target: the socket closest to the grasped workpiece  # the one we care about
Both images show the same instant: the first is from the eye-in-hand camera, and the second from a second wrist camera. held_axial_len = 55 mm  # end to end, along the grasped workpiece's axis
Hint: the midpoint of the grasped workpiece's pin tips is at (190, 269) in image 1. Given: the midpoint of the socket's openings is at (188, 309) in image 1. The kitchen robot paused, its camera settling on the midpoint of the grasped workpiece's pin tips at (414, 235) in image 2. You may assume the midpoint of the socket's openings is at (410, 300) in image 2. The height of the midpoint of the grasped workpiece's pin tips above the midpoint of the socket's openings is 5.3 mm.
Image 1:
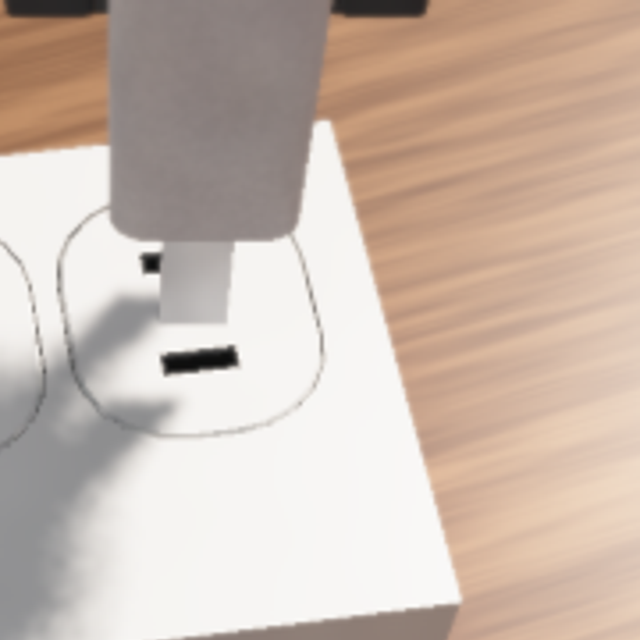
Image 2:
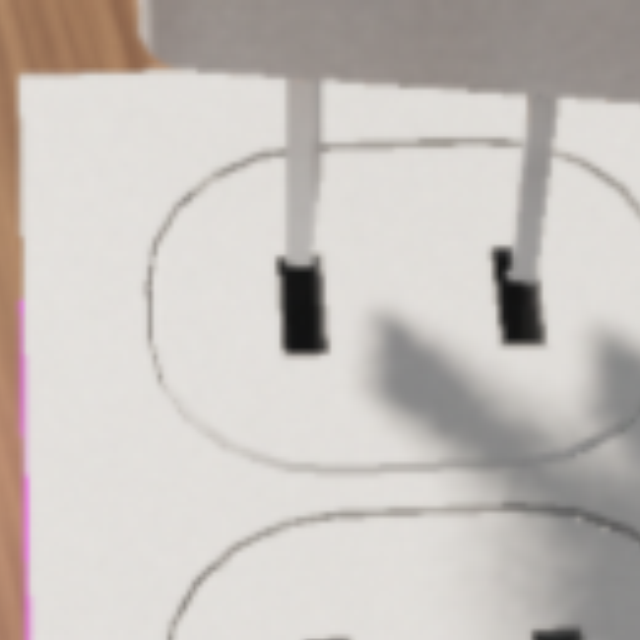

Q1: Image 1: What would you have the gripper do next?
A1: Turn the grasped workpiece 8 degrees counterclockwise, as seen from its top. Then guide it straight in.
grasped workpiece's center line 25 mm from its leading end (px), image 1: (205, 44)
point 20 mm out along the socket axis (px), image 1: (199, 146)
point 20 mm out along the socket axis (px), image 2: (428, 28)
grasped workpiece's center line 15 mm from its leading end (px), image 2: (428, 23)
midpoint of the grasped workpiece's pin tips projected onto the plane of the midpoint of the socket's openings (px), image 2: (410, 301)
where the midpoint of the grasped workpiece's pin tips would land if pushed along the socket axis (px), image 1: (188, 309)
